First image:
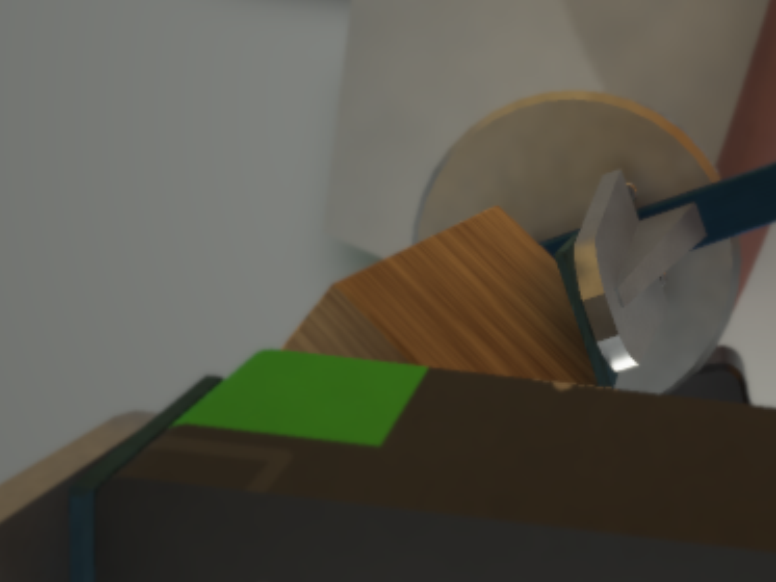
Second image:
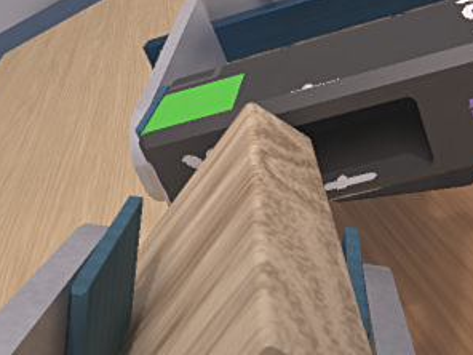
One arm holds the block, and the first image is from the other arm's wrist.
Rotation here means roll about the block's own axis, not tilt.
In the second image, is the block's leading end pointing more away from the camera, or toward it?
Away
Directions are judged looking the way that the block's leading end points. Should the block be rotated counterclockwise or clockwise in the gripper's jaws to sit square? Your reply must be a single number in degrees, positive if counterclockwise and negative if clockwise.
29
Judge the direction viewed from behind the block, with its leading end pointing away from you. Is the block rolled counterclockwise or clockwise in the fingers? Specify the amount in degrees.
29 degrees clockwise
